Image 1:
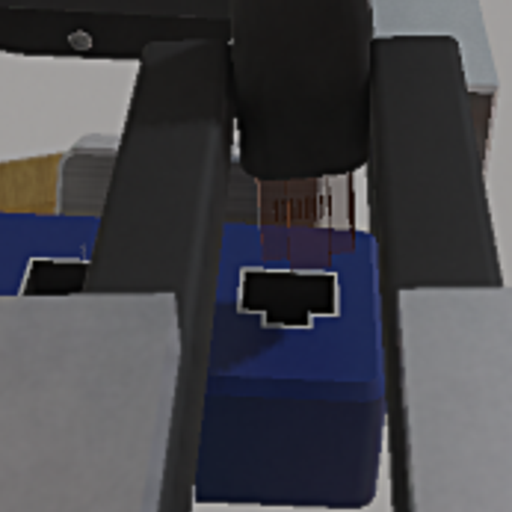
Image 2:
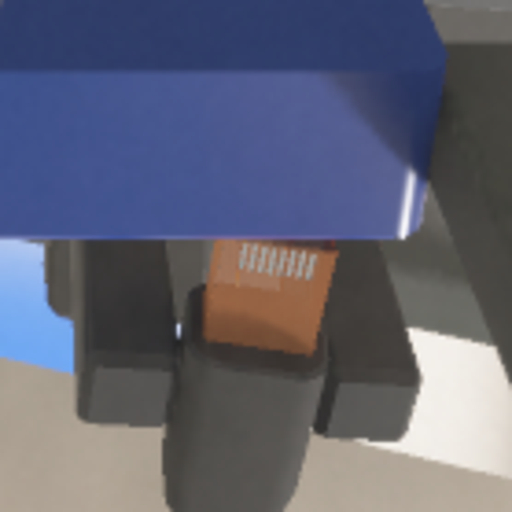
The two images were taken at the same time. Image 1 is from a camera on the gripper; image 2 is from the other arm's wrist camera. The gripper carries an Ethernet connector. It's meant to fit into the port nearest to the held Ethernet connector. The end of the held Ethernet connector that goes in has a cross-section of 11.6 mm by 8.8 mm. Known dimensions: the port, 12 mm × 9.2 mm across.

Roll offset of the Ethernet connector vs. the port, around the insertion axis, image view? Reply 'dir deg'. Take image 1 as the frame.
ccw 7
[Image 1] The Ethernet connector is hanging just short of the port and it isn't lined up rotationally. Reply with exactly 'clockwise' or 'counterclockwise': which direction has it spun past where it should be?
counterclockwise
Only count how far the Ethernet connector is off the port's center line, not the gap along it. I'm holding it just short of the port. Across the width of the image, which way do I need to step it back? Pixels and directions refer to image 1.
To the left.
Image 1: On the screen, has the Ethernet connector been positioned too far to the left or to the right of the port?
It has been positioned too far to the right.
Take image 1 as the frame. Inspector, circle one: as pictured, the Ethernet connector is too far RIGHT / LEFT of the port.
Right
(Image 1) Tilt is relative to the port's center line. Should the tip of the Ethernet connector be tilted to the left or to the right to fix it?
The tip should be tilted to the left.
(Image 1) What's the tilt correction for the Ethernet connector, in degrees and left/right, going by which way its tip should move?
4° left
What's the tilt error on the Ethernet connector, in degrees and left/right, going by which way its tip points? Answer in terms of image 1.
4° right
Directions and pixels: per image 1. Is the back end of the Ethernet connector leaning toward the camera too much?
Yes
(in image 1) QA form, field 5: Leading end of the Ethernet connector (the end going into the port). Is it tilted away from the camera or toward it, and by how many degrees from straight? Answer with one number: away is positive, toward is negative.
2°
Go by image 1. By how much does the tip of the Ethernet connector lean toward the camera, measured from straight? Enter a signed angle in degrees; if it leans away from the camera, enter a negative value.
-2°
